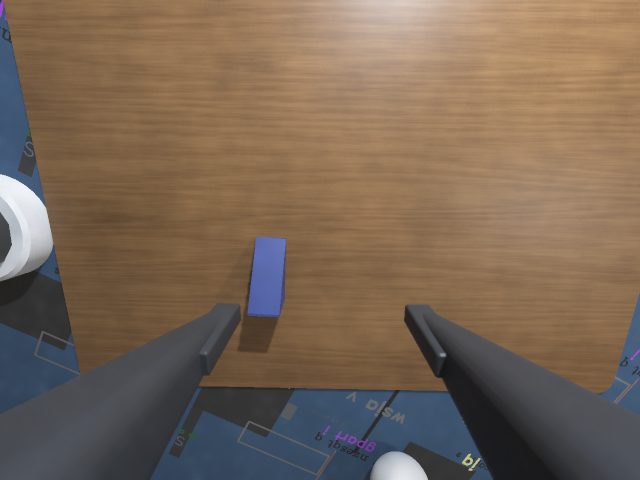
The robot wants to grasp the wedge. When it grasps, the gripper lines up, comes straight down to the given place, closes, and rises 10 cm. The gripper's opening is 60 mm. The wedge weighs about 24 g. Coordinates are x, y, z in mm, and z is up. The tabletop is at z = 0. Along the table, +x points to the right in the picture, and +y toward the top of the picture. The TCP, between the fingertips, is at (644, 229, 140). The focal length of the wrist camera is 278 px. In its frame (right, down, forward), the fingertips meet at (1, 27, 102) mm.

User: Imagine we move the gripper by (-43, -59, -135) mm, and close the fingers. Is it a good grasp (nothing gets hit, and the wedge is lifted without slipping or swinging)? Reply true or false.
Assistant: true
